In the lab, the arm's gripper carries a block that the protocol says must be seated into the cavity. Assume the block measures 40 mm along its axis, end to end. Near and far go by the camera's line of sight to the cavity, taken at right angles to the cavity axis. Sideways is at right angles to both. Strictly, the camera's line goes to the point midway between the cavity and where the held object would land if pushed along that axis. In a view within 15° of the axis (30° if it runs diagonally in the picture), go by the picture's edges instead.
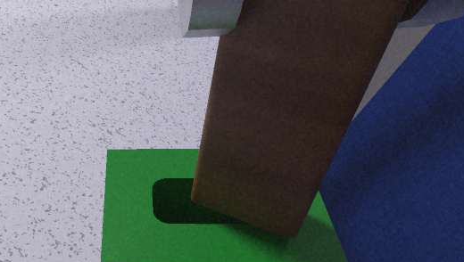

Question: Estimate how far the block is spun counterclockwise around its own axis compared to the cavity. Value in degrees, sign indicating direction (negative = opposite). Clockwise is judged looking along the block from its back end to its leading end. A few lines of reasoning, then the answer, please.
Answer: Across its leading end, its midline runs from [202, 192] to [292, 225]
Matched to the cavity, that would run from [199, 207] to [292, 208]
So it's rolled about 28° clockwise
Answer: -28
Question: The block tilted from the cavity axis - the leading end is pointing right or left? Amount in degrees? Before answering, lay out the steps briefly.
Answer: Leading end at [245, 208]
20 mm back along its center line: [289, 73]
If it were straight, that would be at [285, 73]
The difference has a component of 4.1 px right
At about 10.34 px/mm, that's 4.1 / 10.34 = 0.4 mm
Its back end leans asin(0.4 / 20) = 1° that way, so its leading end points left
Answer: 1° left
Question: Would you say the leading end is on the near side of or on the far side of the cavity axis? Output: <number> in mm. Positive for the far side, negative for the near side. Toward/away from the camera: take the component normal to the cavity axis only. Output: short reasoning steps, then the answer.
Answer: Leading end at [245, 208], cavity at [211, 199]
Gap along the axis ≈ 0.2 mm
Pushed straight in, it lands at [245, 209]
Its miss has a component of 1.8 px to the near side
Scale that way ≈ 5.11 px/mm
Offset = 1.8 / 5.11 = 0.4 mm
Answer: -0.4
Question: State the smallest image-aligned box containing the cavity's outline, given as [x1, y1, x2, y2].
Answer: [151, 178, 279, 224]
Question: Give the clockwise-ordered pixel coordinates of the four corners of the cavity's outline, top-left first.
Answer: [151, 178], [265, 178], [279, 224], [153, 223]
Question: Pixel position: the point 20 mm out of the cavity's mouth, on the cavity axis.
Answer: [238, 67]
